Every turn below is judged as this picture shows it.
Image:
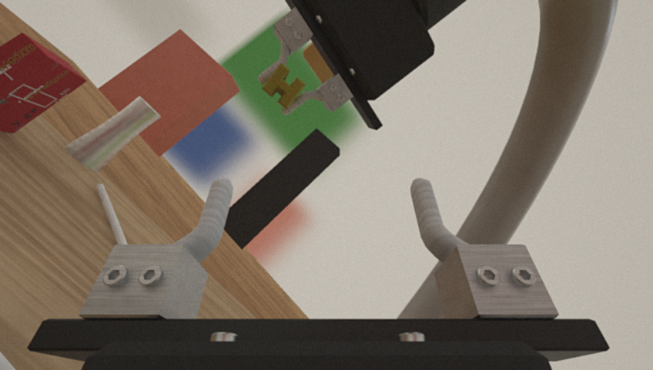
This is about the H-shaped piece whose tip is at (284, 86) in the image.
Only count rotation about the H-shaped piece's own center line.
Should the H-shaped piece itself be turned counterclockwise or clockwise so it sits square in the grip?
Clockwise
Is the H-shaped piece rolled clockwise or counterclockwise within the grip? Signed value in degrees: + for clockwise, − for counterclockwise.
-13.5
